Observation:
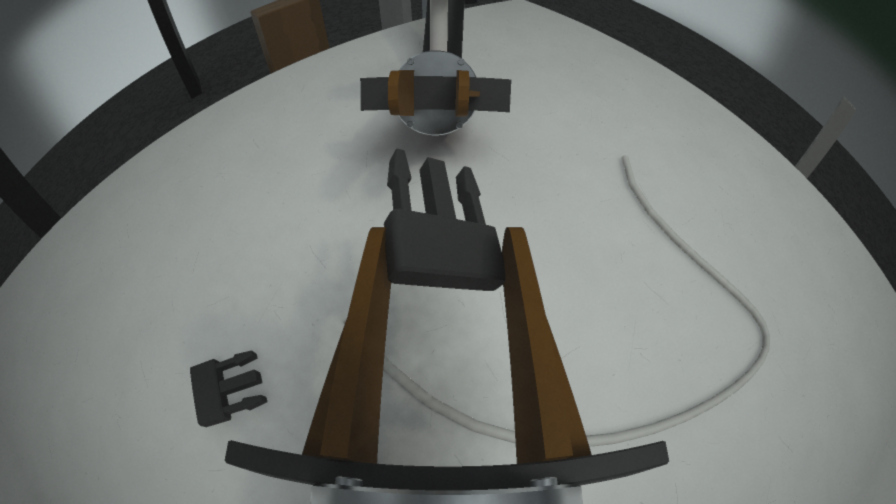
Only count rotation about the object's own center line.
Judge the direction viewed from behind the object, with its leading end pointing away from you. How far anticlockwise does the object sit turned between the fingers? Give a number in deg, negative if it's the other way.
-28
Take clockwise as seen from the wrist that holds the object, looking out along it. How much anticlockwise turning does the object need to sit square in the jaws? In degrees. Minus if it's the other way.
28
